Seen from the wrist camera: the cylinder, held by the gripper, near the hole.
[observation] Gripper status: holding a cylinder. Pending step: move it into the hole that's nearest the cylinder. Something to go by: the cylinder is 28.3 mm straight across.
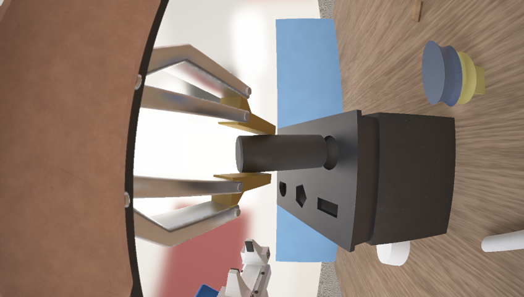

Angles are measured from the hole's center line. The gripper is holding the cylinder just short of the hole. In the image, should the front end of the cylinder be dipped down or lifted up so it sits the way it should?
down

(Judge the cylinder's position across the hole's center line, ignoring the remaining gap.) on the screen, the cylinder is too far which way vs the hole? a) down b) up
b

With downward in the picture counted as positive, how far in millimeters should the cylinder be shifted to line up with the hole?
+1.6 mm

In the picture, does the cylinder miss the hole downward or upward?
It misses upward in the picture.
